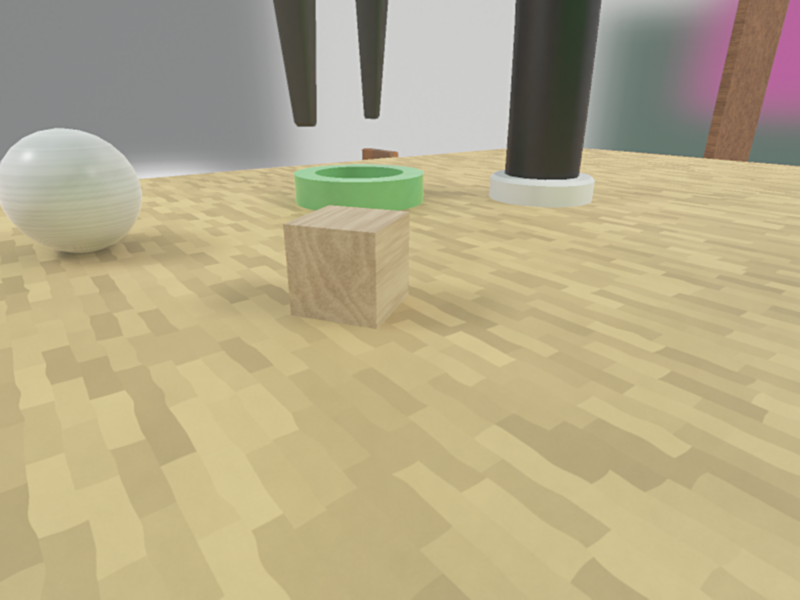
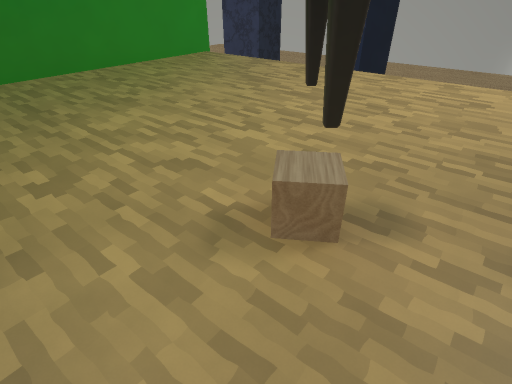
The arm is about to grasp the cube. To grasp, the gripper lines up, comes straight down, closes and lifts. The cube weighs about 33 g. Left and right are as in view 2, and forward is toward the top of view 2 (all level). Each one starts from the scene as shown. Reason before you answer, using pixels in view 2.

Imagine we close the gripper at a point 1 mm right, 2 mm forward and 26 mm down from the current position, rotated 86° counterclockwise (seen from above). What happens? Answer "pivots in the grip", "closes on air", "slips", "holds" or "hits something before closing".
Open fingertips: (257, 147) and (375, 152)
Their height above the table: 48 mm
Way in: clear.
Between the pads: nothing. They close 10 mm short of it.
Answer: closes on air

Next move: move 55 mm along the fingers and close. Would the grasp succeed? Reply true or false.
Open fingertips: (316, 230) and (304, 170)
Their height above the table: 19 mm
Way in: clear.
The fingers overlap it by 19 mm from their tips.
Width at the pads: 37 mm
Once gripped, the pads press on it about 5° from head-on.
Weight: about 33 g
Center of mass: (306, 194), 2 mm horizontally from the middle of where it's gripped
The pads can hold that.
Answer: true

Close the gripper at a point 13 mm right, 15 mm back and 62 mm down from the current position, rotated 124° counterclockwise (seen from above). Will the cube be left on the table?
Open fingertips: (290, 242) and (374, 205)
Their height above the table: 11 mm
Way in: clear.
The fingers overlap it by 27 mm from their tips.
They meet a corner or a slope.
That's too steep for friction to hold.
Answer: Yes

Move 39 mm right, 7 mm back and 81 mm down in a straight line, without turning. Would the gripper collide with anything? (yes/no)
Path of the gripper's tip: (319, 101) to (370, 238)
Height above the table: 74 mm to -7 mm
After 83 mm, a finger hits the table at (356, 196).
Answer: yes

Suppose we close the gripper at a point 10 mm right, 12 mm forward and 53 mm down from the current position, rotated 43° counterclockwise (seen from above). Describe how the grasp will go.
Open fingertips: (285, 165) and (368, 204)
Their height above the table: 21 mm
Way in: clear.
The fingers overlap it by 17 mm from their tips.
They meet a corner or a slope.
That's too steep for friction to hold.
Answer: It slips out as the fingers close.

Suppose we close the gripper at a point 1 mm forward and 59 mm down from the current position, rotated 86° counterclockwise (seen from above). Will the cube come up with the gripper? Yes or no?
Open fingertips: (256, 198) and (363, 204)
Their height above the table: 15 mm
Way in: clear.
The fingers overlap it by 23 mm from their tips.
Width at the pads: 37 mm
Once gripped, the pads press on it head-on.
Weight: about 33 g
Center of mass: (306, 194), 1 mm horizontally from the middle of where it's gripped
The pads can hold that.
Answer: Yes

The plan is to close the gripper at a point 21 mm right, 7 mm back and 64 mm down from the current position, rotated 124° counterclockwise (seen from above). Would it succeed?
Open fingertips: (303, 235) and (382, 200)
Their height above the table: 10 mm
Way in: clear.
The fingers overlap it by 28 mm from their tips.
They meet a corner or a slope.
That's too steep for friction to hold.
Answer: No

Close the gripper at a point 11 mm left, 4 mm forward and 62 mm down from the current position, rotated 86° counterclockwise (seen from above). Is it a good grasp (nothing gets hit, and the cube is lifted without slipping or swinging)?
Open fingertips: (237, 199) and (342, 204)
Their height above the table: 12 mm
Way in: clear.
The fingers overlap it by 26 mm from their tips.
Width at the pads: 37 mm
Once gripped, the pads press on it head-on.
Weight: about 33 g
Center of mass: (306, 194), 2 mm horizontally from the middle of where it's gripped
The pads can hold that.
Answer: Yes
